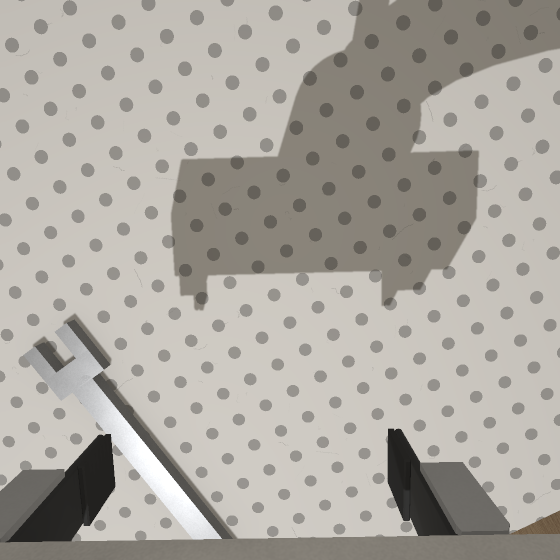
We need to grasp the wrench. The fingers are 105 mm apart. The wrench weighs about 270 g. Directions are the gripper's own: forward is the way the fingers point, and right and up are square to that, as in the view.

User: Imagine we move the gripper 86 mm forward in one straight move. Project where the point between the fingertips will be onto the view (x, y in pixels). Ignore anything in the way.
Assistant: [262, 374]

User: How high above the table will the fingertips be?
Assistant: 19 mm

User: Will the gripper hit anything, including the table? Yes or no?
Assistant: No

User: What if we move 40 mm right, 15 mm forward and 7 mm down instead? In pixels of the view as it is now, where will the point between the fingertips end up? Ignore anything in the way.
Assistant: [347, 449]

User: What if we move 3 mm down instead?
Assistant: [250, 465]

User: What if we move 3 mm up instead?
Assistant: [249, 450]

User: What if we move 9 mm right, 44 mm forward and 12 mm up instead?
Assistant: [274, 382]

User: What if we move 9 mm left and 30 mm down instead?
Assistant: [230, 527]

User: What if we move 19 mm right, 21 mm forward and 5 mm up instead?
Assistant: [296, 418]
